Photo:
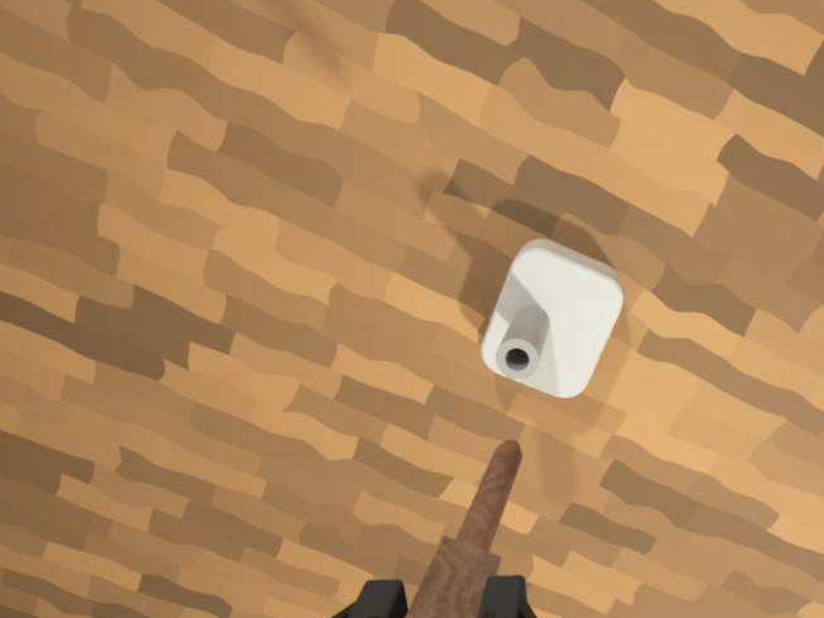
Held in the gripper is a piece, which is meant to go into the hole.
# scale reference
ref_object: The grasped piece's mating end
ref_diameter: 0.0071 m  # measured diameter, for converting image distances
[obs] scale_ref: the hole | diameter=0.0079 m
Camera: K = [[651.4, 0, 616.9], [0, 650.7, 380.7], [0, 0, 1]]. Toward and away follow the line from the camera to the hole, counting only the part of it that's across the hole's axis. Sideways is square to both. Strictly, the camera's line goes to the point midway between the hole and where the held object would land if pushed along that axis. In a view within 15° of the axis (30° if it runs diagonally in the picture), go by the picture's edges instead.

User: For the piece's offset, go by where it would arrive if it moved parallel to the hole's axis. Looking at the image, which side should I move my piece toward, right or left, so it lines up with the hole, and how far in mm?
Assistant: Left, 7 mm

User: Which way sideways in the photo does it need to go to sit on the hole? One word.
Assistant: left

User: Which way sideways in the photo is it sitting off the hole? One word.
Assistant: right

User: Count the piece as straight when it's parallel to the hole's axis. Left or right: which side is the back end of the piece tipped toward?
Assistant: Left

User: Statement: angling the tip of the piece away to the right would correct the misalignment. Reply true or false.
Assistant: false

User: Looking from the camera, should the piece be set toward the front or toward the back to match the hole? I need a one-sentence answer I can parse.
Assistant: It should be set toward the front.
